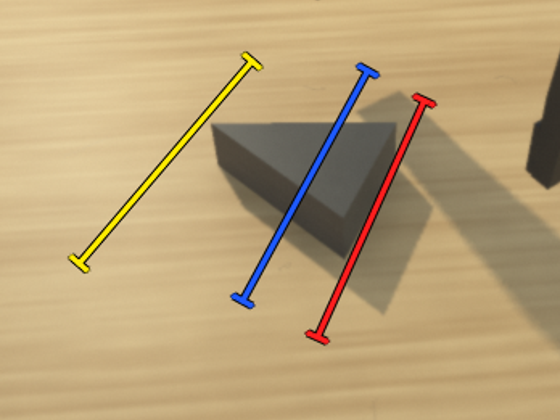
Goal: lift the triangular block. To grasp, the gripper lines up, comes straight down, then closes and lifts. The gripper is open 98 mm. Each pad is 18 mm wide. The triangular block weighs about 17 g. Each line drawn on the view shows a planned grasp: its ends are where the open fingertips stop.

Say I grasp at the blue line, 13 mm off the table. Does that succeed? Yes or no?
Yes
